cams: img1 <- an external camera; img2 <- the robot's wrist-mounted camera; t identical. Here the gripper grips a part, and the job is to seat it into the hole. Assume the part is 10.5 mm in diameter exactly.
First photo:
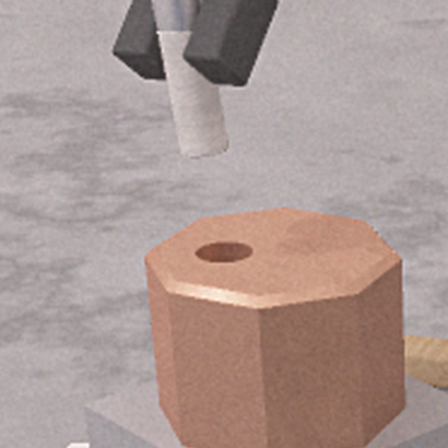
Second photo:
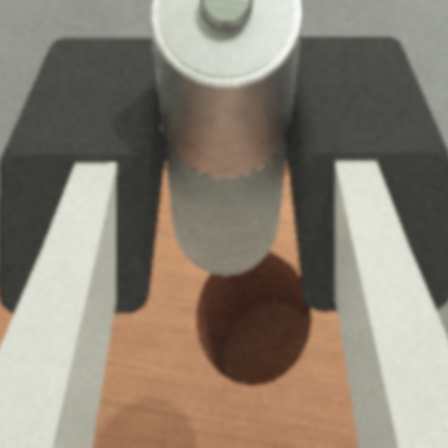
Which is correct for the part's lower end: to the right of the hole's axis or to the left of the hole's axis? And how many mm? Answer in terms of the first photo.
Left, 2 mm

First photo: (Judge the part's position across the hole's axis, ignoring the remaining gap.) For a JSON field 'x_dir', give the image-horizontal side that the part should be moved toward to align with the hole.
right

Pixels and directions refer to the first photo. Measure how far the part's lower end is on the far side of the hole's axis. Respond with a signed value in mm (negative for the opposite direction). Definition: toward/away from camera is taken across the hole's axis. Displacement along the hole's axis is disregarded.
-3

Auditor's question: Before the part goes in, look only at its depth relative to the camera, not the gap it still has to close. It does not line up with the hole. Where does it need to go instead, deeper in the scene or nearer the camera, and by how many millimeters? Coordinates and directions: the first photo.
Deeper in the scene, 3 mm

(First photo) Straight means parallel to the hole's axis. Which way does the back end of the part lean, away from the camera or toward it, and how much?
Away from the camera, 4 degrees.

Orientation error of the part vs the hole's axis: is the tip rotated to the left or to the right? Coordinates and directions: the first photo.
Right

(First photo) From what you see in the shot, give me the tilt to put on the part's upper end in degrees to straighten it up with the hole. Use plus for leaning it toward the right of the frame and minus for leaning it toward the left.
6°
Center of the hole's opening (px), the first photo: (224, 252)
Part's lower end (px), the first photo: (205, 151)
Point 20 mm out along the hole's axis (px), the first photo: (217, 166)
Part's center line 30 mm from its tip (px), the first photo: (179, 10)
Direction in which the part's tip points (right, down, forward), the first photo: [0.09, 0.88, 0.47]
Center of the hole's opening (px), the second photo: (253, 315)
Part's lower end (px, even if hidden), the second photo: (226, 215)
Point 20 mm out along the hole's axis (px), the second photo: (232, 267)
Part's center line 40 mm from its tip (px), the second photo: (226, 33)
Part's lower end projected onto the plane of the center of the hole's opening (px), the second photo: (252, 279)
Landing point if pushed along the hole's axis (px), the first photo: (214, 256)

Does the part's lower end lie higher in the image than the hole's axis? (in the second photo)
Yes

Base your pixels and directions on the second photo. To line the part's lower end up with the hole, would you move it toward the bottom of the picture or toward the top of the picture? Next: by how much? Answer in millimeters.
Down, 3 mm

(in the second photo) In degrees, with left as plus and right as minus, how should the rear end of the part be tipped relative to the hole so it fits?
+7°

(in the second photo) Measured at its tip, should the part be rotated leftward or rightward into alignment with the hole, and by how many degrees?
Rightward, 7°
